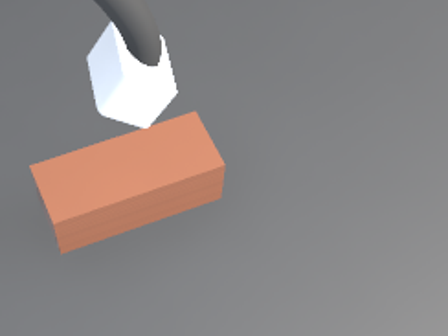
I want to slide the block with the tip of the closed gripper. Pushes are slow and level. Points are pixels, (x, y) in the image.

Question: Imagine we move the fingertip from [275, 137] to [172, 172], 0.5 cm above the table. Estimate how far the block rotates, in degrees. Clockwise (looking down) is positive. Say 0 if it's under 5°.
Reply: 0
